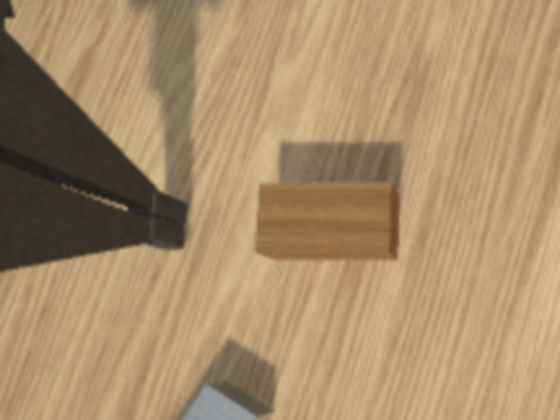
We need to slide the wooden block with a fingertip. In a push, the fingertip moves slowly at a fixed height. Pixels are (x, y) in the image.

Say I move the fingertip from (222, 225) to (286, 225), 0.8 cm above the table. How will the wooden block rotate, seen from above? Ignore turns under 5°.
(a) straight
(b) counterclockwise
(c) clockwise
a
